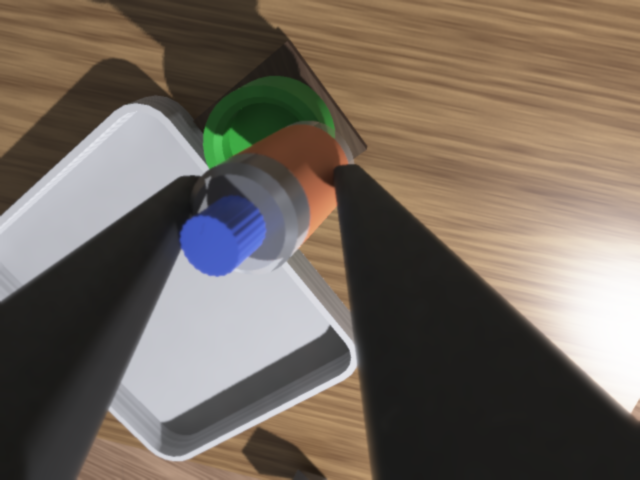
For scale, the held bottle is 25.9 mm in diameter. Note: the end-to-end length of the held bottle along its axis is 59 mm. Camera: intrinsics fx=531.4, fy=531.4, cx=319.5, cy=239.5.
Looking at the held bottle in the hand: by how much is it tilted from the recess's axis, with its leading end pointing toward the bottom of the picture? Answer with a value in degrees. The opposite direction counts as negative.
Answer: 0
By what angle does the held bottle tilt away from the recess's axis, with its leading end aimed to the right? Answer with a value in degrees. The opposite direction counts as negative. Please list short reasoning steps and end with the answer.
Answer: Leading end at x=313, y=164
50 mm back along its center line: x=231, y=229
If it were straight, that would be at x=273, y=234
The difference has a component of 42.8 px to the left
At about 4.73 px/mm, that's 42.8 / 4.73 = 9.0 mm
Its tail end leans asin(9.0 / 50) = 10° that way, so its leading end points to the right
Final answer: +10
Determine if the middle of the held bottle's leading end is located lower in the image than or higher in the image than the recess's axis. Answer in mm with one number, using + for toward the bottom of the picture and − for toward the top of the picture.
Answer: +2.9
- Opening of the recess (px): x=264, y=150
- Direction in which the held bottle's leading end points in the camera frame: [0.33, -0.39, 0.86]
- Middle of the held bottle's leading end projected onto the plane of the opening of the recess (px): x=314, y=162
